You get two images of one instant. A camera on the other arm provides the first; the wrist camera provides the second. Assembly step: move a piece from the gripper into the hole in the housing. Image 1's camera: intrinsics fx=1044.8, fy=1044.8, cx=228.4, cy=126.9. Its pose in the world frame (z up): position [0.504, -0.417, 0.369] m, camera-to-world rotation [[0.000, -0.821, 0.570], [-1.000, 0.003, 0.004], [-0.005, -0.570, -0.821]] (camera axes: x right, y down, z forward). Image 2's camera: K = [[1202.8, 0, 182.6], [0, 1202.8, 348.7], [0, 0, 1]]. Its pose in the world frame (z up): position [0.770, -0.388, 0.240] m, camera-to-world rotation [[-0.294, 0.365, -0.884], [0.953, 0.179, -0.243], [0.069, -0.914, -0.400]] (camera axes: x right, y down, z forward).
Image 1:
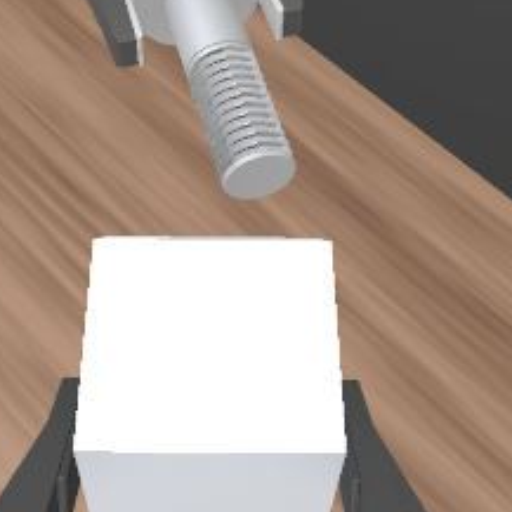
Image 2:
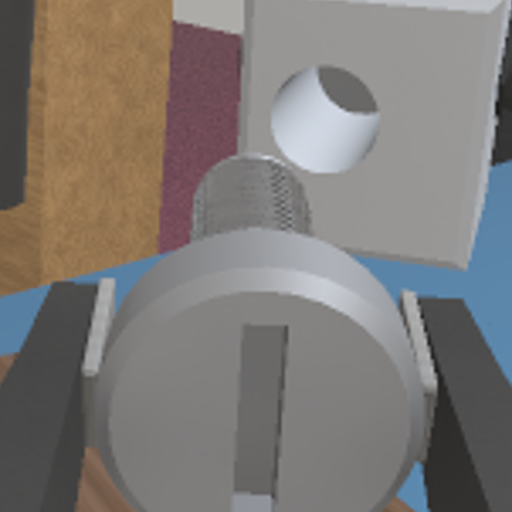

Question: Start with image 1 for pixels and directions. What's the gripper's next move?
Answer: Tilt the piece's tail end 15° right and 2° to the far side, pivoting on its tip. Move the piece 4 mm left and 5 mm to the near side. Then guide it straight in.
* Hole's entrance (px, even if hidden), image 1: (240, 293)
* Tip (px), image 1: (260, 177)
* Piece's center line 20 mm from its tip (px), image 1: (233, 101)
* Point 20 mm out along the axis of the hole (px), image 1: (240, 201)
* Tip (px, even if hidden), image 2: (249, 206)
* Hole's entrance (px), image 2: (324, 120)
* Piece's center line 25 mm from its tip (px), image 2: (252, 275)
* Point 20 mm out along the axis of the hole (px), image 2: (296, 158)
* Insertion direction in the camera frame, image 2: [0.30, -0.43, 0.85]
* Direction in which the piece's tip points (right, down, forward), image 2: [0.04, -0.43, 0.90]
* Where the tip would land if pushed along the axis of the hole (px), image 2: (295, 146)
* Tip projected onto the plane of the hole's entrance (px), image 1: (263, 306)
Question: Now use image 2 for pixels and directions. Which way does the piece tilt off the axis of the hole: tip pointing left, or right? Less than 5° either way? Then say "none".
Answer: Left
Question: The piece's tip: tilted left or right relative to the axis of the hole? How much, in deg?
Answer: Left, 15°
